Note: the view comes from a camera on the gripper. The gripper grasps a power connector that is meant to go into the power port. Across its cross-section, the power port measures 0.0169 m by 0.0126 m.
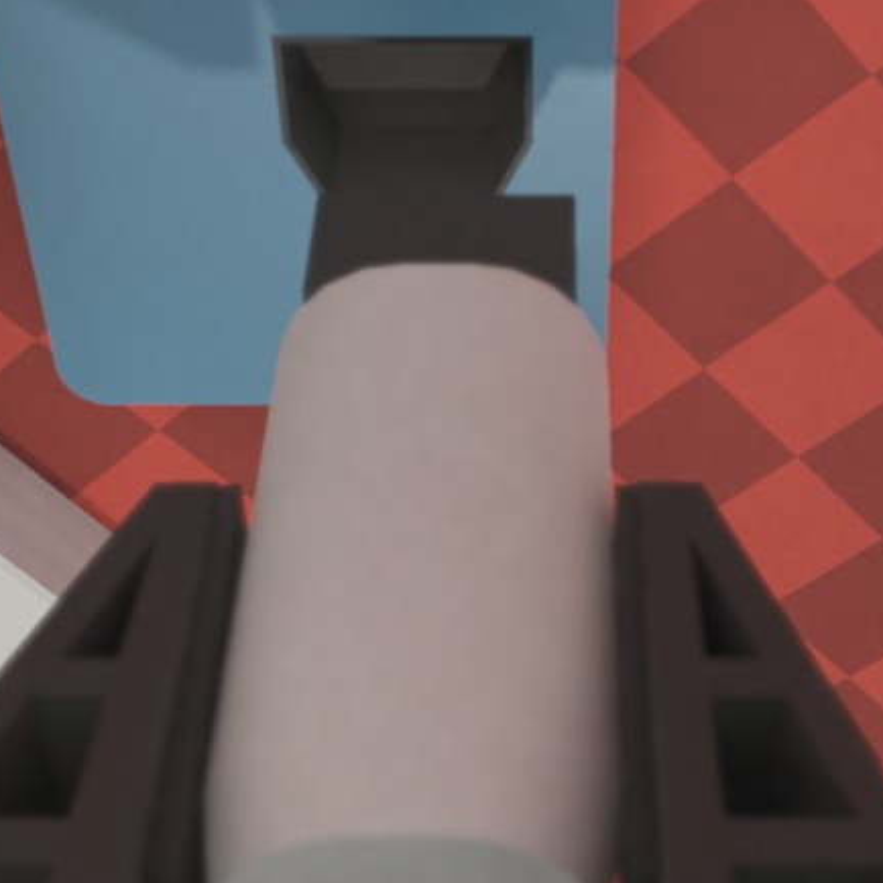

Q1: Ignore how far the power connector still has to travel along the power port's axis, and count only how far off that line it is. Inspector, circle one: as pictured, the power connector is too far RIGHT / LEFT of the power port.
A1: Right
